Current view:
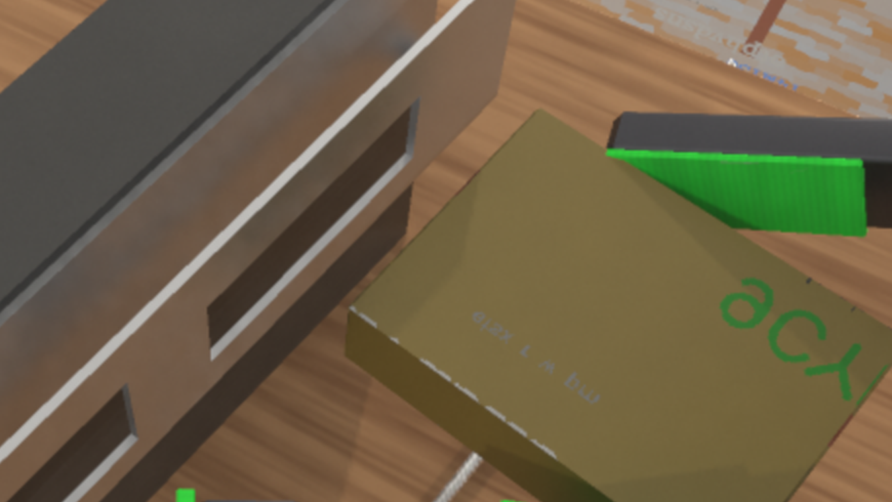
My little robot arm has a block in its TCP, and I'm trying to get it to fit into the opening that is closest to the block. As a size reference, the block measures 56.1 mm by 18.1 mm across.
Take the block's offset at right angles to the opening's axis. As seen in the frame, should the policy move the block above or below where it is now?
Below
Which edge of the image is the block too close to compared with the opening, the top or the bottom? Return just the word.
top
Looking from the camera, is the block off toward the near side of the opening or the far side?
Far side
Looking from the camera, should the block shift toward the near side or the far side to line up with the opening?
Near side
